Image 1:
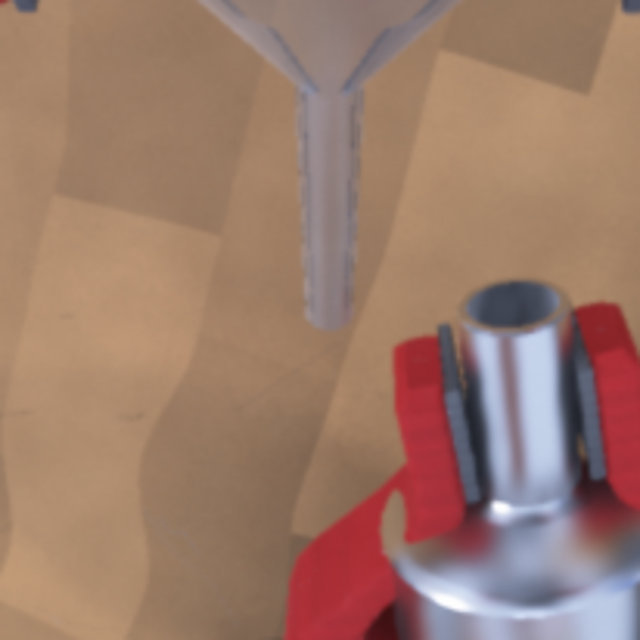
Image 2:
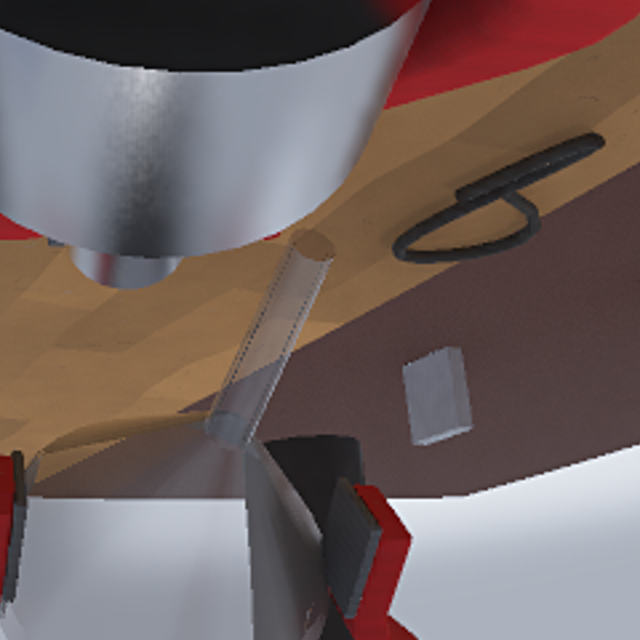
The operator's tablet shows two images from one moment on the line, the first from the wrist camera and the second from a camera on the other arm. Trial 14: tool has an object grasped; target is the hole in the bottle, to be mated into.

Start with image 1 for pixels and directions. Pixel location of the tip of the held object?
(329, 313)
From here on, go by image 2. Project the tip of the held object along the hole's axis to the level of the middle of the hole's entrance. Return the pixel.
(315, 237)
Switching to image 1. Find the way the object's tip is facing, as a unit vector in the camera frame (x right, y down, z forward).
[0.00, 0.77, 0.63]
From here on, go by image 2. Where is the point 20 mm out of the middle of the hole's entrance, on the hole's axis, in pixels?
(116, 310)
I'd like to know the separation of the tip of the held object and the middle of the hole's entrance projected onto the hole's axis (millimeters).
1.6
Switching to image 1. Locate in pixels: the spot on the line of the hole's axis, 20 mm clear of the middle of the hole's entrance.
(497, 152)
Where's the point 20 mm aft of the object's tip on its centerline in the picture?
(329, 193)
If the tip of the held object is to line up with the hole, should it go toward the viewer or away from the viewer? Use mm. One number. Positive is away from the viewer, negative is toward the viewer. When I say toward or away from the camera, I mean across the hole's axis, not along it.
-1.2
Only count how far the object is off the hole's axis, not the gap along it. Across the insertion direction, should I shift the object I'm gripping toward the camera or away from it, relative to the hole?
I should shift it toward the camera.
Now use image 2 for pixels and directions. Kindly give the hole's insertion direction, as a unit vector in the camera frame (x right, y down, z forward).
[0.06, -0.43, -0.90]
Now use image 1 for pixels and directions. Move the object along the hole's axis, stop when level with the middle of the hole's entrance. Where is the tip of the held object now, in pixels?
(331, 324)
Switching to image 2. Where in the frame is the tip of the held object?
(312, 244)
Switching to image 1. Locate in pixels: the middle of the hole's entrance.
(512, 304)
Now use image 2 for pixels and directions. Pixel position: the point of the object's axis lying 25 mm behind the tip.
(251, 379)
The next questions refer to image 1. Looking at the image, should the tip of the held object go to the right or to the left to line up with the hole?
right
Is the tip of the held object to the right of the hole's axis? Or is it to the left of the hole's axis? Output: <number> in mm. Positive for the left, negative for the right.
22.2
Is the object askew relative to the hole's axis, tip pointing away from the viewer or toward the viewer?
away
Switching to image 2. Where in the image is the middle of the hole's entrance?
(125, 235)
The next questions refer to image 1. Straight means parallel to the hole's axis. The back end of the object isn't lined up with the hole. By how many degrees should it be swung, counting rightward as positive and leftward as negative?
-8°
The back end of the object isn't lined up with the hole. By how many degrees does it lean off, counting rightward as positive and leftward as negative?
+8°
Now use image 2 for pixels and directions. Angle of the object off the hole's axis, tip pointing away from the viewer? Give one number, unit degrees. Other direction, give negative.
21
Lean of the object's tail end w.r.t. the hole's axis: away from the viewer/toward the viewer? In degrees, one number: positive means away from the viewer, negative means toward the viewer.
-21
